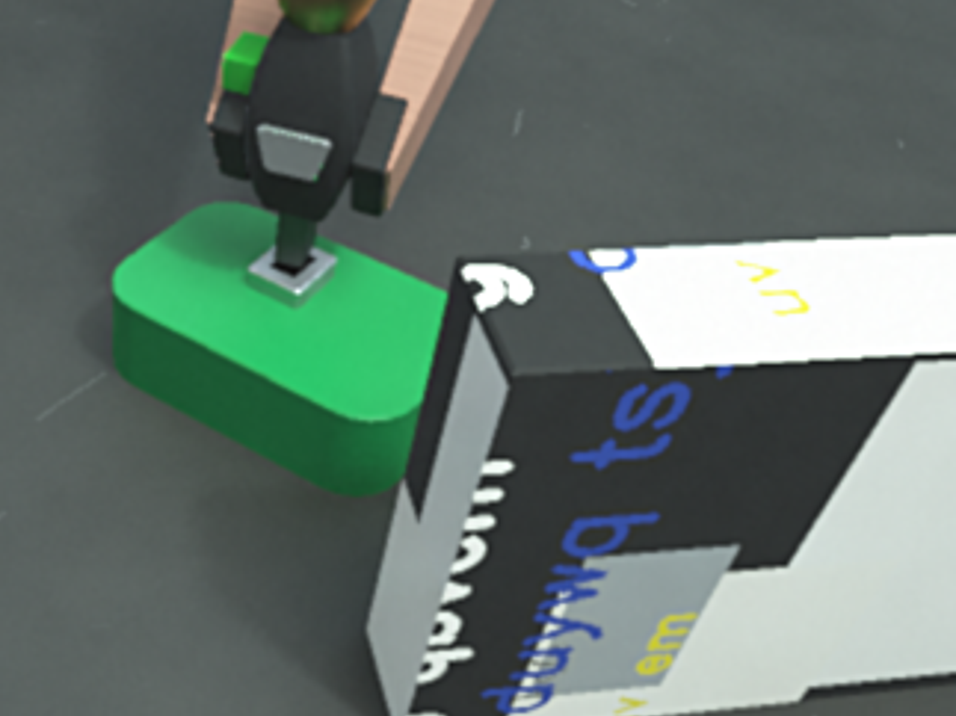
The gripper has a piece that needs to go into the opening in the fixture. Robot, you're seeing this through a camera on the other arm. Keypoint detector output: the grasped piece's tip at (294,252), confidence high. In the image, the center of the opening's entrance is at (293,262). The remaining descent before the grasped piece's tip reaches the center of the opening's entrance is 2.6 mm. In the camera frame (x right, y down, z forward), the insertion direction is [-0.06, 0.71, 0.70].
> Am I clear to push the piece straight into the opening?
No. Turn the piece 15° clockwise, as seen from its back end. Then push it straight in.

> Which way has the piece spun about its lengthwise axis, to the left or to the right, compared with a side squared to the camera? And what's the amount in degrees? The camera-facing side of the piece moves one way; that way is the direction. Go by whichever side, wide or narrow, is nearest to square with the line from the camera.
Unclear from this view: somewhere between 18° left and 10° right. I'd look again from closer, or from another side.

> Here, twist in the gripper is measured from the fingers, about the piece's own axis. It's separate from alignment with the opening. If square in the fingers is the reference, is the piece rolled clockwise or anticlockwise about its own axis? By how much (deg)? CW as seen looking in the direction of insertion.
Hard to tell from this view: somewhere between 11° clockwise and 17° anticlockwise. I'd look again from closer, or from another side.

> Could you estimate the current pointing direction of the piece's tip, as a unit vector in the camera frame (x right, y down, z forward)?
[-0.07, 0.72, 0.70]

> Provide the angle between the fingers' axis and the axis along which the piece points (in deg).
58°

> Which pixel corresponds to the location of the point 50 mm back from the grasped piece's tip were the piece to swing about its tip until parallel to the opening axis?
(320,36)

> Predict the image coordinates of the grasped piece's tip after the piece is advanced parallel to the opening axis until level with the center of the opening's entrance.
(293,262)

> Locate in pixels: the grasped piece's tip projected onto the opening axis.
(294,253)
